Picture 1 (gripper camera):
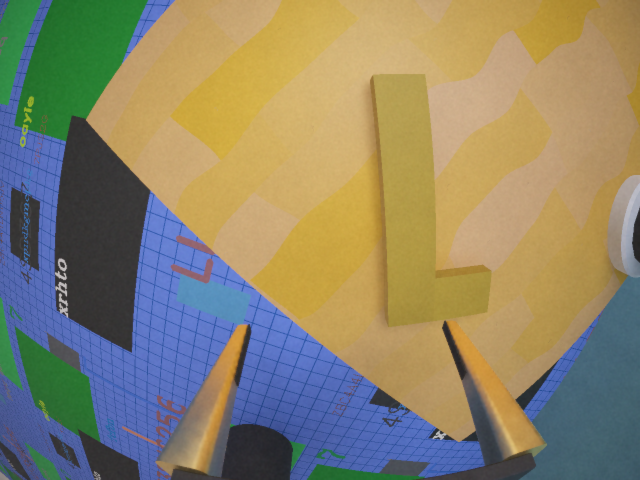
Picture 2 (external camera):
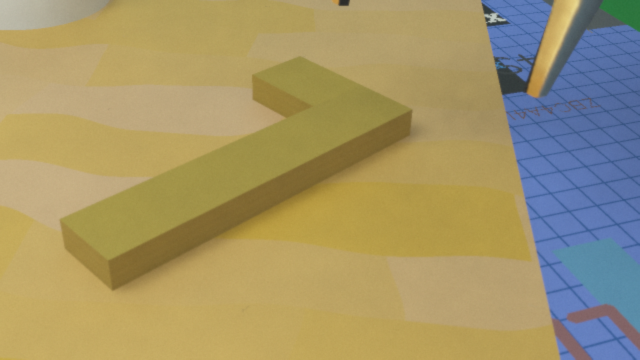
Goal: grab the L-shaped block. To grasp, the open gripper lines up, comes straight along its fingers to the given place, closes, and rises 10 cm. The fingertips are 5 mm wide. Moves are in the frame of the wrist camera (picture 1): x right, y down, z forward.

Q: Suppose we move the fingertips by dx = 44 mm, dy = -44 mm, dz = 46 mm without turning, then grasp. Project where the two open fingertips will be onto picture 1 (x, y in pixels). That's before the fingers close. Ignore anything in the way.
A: (341, 231) and (479, 231)

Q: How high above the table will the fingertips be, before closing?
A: 4 mm

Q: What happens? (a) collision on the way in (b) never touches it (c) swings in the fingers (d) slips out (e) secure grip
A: e
